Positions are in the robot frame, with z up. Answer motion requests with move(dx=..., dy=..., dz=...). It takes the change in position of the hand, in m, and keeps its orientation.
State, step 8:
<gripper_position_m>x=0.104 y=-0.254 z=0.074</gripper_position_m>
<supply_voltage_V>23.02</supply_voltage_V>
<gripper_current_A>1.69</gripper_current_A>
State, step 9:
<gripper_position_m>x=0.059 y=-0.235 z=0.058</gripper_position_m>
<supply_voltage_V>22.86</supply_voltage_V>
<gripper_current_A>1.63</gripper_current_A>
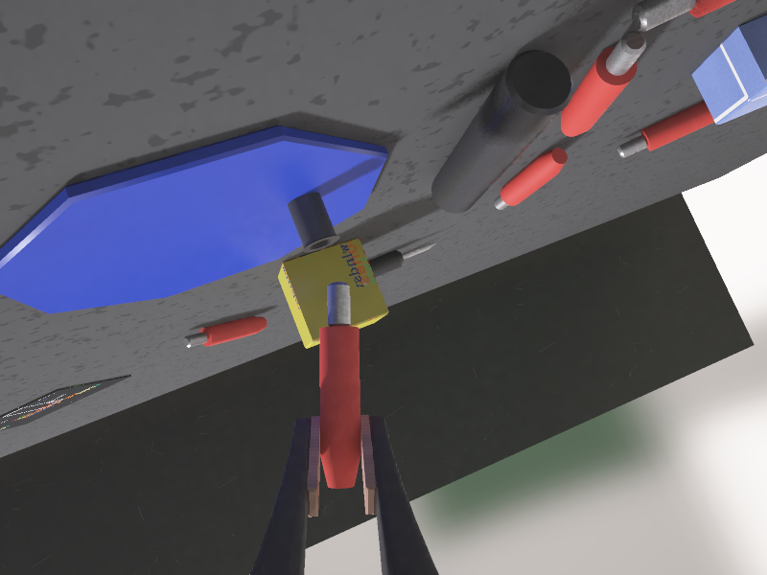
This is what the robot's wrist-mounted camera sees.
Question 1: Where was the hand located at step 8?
x=0.104 y=-0.254 z=0.074
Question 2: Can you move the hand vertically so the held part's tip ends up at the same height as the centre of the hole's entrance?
move(dx=0.000, dy=0.000, dz=-0.011)
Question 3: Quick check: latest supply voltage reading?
22.86 V
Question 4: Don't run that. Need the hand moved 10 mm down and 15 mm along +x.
move(dx=0.015, dy=0.000, dz=-0.010)
